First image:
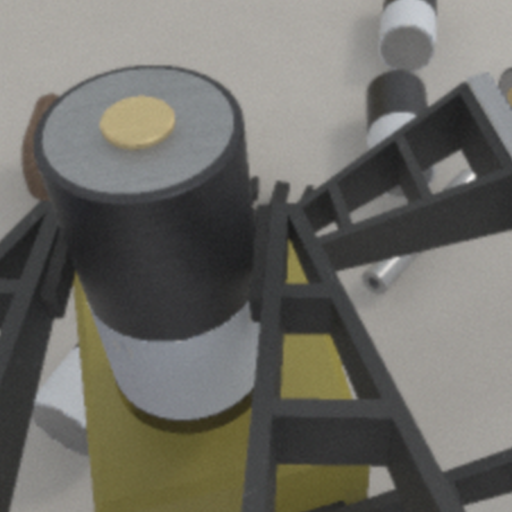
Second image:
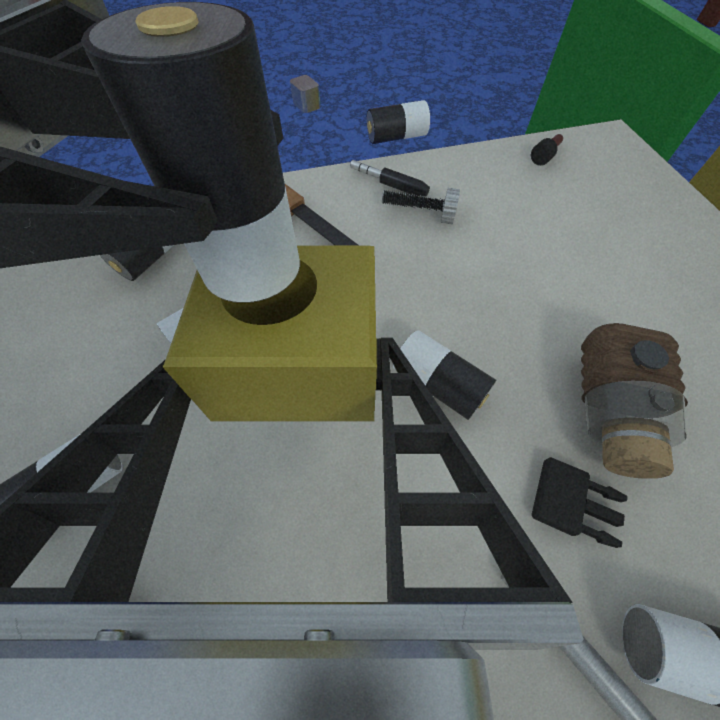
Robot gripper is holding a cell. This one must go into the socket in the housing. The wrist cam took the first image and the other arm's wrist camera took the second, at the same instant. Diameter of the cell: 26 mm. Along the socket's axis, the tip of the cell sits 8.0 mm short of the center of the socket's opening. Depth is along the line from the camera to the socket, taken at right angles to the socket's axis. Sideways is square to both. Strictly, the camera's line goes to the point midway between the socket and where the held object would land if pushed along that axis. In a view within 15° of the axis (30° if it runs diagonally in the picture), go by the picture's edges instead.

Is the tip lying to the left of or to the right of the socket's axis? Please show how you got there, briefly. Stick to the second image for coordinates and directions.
Tip at (251, 266), socket at (269, 287)
Gap along the axis ≈ 8.0 mm
Pushed straight in, it lands at (259, 287)
Its miss has a component of 9.9 px to the left
Scale that way ≈ 3.51 px/mm
Offset = 9.9 / 3.51 = 2.8 mm
Answer: Left
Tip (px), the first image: (190, 353)
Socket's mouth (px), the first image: (193, 365)
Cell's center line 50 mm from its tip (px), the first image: (138, 126)
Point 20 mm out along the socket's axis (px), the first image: (177, 297)
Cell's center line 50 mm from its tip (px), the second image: (169, 26)
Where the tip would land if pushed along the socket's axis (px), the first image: (196, 378)
